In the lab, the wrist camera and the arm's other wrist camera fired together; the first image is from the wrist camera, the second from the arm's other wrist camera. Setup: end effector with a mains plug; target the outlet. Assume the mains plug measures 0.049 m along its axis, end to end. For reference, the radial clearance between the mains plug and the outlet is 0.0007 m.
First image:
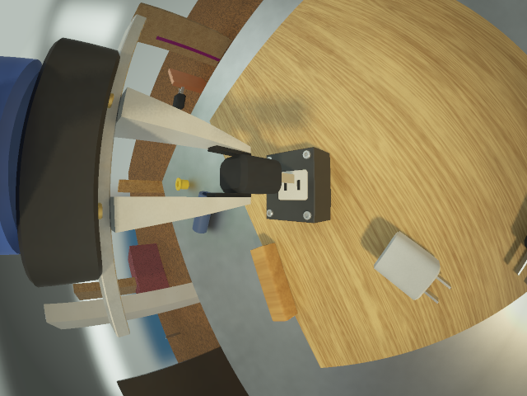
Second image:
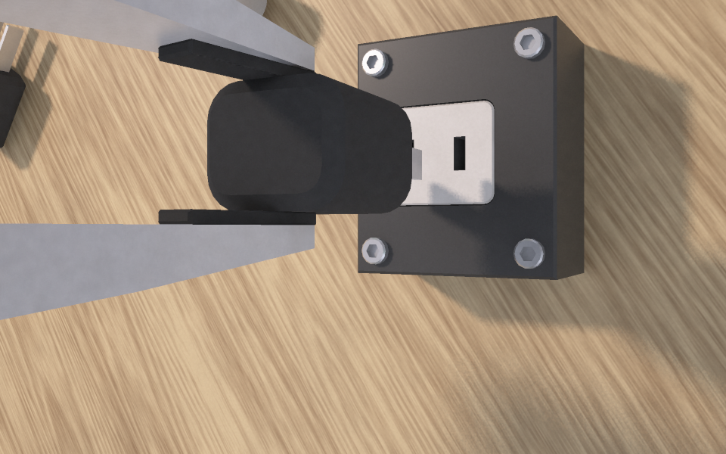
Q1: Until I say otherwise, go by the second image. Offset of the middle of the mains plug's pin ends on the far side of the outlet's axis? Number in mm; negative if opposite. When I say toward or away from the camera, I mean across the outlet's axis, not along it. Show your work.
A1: The second image: leading end at (392, 166), outlet at (433, 154)
The first image: leading end at (286, 179), outlet at (291, 185)
Let g be the gap along the axis, d the offset away from the second image's camera, and s the offset downward in the second image
s ≈ 4.3 mm
In the second image it looks 8.2 mm out along the axis: 0.41 g + 0.91 d - 0.03 s = 8.2
In the first image it looks 3.8 mm out along the axis: 0.59 g - 0.8 d - 0.09 s = 3.8
Solving: g = 12.1 mm, d = 3.7 mm
So: 3.7
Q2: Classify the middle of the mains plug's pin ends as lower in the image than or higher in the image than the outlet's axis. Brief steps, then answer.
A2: Leading end at (392, 166), outlet at (433, 154)
Gap along the axis ≈ 12.1 mm
Pushed straight in, it lands at (415, 170)
Its miss has a component of 18.8 px toward the bottom of the picture
Scale that way ≈ 4.37 px/mm
Offset = 18.8 / 4.37 = 4.3 mm
So: lower
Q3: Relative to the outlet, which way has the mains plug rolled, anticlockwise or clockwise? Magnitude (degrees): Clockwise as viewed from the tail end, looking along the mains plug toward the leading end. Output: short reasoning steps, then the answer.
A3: Across its leading end, its midline runs from (392, 152) to (392, 181)
Matched to the outlet, that would run from (392, 152) to (392, 181)
So it's rolled about 0°
So: 0°
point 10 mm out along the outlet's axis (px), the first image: (283, 184)
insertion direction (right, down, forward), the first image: [0.70, 0.00, 0.72]
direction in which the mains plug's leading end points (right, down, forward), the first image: [0.73, 0.00, 0.69]
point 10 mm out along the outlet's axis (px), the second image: (415, 150)
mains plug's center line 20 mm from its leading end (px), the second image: (349, 158)
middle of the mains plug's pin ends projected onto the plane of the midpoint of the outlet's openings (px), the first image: (296, 180)
